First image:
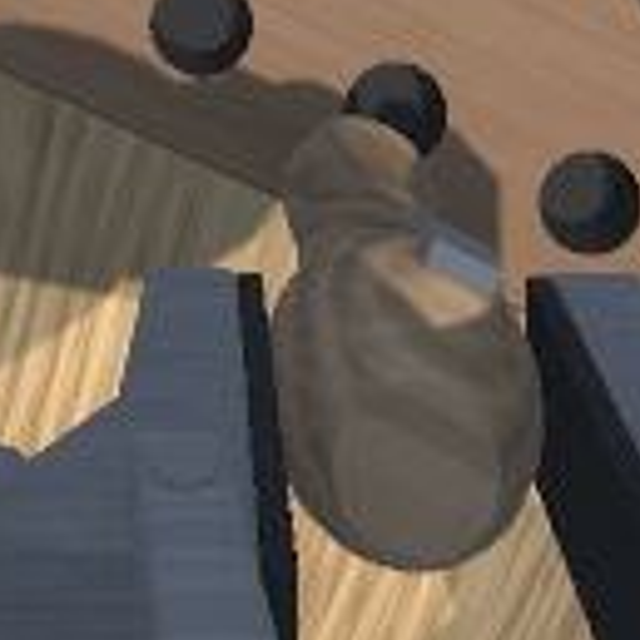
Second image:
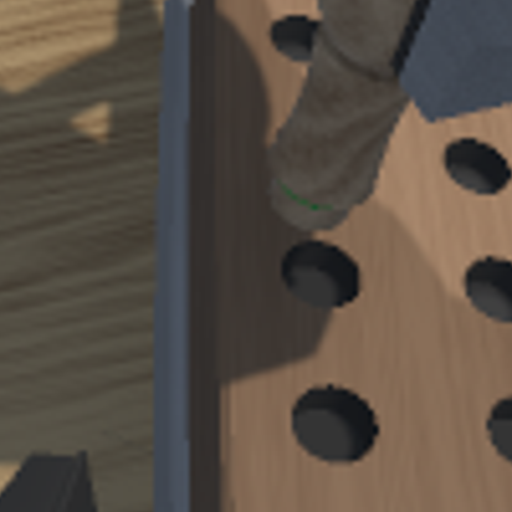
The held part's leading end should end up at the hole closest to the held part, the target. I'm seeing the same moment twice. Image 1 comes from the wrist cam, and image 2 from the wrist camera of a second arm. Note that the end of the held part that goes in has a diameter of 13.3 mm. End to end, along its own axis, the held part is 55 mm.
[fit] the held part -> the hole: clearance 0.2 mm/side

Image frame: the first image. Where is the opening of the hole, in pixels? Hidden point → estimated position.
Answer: (395, 113)
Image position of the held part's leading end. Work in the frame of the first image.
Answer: (351, 169)
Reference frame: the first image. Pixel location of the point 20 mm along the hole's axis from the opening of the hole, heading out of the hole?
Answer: (427, 198)
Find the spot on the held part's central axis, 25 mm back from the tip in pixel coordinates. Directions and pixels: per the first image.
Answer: (374, 274)
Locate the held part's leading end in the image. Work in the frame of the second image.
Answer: (308, 202)
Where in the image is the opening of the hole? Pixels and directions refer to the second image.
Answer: (321, 274)
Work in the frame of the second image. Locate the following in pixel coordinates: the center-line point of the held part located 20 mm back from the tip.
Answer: (347, 111)
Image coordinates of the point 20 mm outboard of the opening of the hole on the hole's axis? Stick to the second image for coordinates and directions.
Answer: (352, 199)
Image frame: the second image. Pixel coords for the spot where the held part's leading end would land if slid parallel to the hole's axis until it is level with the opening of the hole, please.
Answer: (293, 242)
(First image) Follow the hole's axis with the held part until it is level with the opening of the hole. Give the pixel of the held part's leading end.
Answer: (339, 125)
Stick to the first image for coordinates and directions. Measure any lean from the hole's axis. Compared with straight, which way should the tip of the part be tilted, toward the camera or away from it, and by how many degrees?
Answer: Toward the camera, 6.5°
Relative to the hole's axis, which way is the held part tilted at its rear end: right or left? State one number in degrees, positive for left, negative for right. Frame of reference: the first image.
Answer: 1.3
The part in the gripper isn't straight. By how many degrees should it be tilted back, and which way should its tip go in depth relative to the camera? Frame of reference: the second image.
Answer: 6.4°, tip away from the camera
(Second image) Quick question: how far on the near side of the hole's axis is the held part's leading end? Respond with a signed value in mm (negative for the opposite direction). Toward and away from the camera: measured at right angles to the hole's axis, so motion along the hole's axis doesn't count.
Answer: -4.1
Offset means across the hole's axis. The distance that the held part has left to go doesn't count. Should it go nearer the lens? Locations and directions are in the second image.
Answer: Yes
